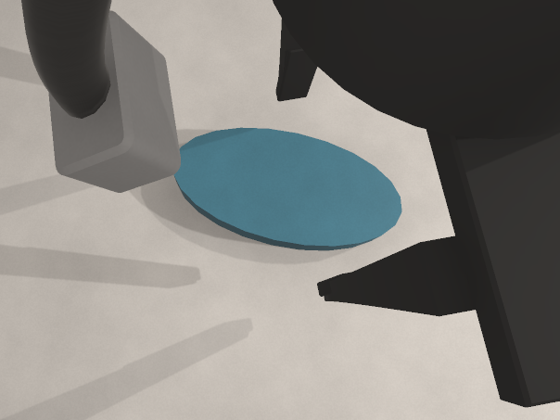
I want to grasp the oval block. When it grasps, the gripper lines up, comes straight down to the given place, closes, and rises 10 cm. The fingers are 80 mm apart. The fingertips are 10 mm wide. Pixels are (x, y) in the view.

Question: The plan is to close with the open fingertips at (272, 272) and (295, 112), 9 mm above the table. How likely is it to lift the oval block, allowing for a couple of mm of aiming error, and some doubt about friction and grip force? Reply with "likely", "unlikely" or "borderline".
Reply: likely
